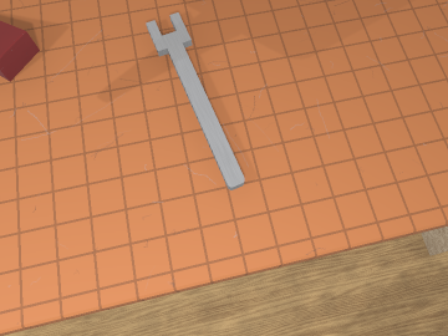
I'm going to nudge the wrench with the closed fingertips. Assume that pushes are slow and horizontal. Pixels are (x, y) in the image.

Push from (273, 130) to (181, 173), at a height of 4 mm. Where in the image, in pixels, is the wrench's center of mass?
(193, 89)

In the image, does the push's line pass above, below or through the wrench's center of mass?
Below it

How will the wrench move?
It slides, and turns clockwise by about 25° (seen from above).
